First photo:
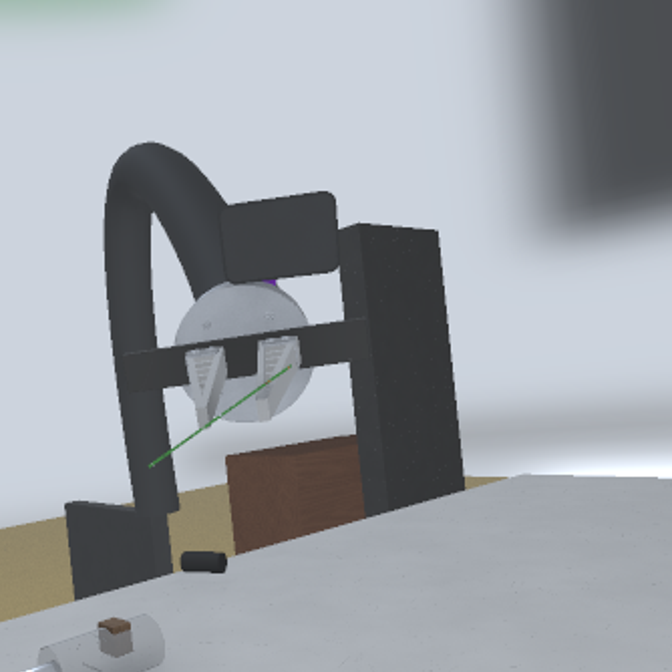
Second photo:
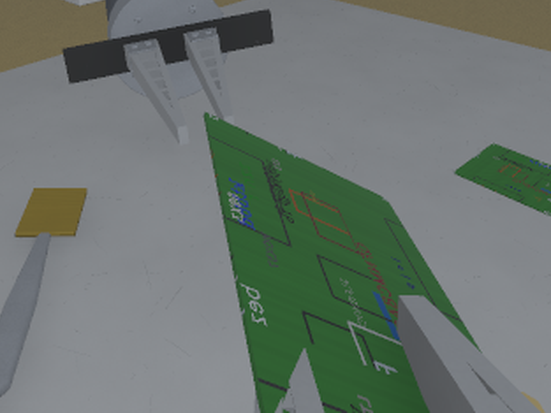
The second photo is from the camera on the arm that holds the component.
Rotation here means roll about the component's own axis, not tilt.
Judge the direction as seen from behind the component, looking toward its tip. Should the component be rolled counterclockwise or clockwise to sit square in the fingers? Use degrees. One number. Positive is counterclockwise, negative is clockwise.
28
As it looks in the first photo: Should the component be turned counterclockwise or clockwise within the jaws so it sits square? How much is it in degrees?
clockwise, 28°
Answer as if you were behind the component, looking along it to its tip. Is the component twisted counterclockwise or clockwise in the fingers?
clockwise
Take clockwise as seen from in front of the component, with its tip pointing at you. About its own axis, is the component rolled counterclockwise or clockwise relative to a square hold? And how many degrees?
counterclockwise, 28°
